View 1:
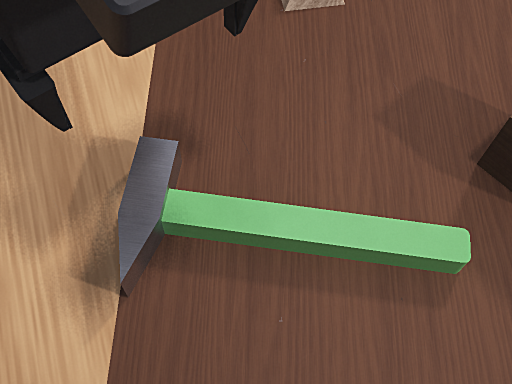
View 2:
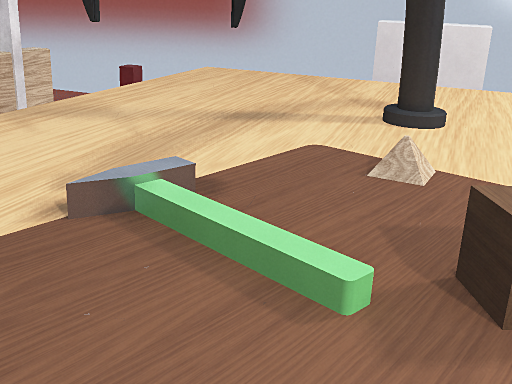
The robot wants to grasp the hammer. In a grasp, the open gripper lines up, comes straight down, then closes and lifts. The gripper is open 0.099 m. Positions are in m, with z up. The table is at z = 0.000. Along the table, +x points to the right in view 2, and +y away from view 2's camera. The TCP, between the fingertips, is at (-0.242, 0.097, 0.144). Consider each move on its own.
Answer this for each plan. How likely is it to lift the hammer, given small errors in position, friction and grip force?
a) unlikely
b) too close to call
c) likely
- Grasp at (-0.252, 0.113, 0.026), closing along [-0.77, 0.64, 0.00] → b
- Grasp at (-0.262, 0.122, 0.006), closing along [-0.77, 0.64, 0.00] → c
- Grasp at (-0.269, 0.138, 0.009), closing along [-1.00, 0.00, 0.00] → a
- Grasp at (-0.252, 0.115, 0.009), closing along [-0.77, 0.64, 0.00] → c
